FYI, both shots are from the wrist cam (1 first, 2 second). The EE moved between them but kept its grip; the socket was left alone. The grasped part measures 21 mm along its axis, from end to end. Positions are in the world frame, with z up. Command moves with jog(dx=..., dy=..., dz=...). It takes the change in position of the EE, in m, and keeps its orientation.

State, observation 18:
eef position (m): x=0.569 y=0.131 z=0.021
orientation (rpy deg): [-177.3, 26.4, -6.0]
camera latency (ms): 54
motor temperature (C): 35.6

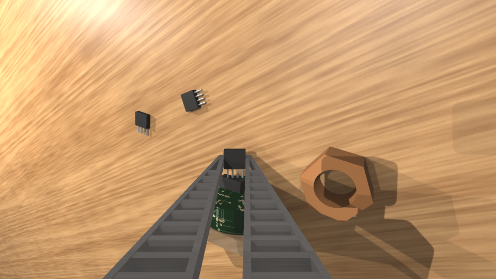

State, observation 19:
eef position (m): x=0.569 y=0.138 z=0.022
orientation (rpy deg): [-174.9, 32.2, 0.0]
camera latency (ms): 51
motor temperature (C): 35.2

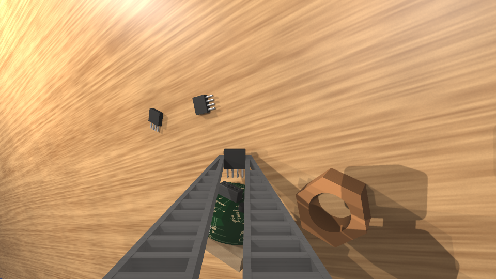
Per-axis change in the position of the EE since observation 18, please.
x=0.000 y=0.007 z=0.001
